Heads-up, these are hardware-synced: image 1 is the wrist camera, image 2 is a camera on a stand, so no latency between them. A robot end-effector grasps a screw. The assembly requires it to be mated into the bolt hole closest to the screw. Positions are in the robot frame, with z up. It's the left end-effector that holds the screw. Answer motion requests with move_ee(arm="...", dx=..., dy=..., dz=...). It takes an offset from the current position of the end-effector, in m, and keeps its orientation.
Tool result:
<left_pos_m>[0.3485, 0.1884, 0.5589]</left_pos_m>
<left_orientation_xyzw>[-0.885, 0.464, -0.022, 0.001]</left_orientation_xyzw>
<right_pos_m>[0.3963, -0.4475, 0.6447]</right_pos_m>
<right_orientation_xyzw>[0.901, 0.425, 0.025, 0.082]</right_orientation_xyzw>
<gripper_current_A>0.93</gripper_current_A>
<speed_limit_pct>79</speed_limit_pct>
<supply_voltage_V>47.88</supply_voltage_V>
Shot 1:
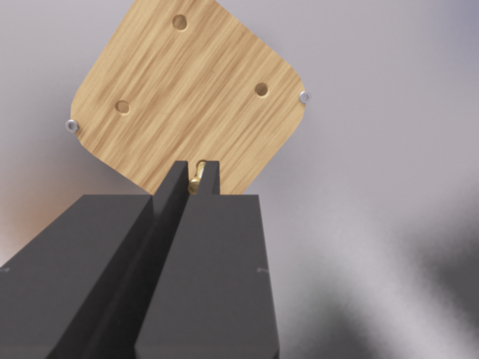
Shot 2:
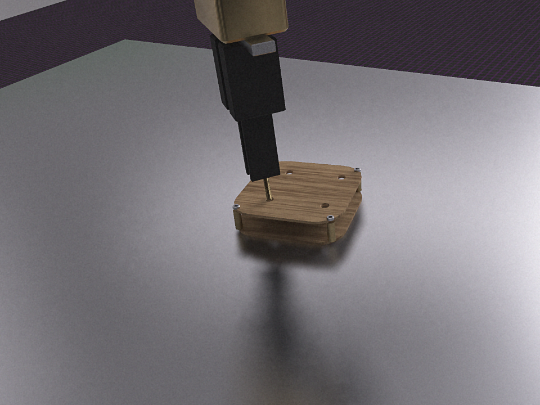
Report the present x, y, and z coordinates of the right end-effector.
[0.3963, -0.4475, 0.6447]
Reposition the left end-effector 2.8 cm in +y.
move_ee(arm="left", dx=0.0000, dy=0.0280, dz=0.0000)
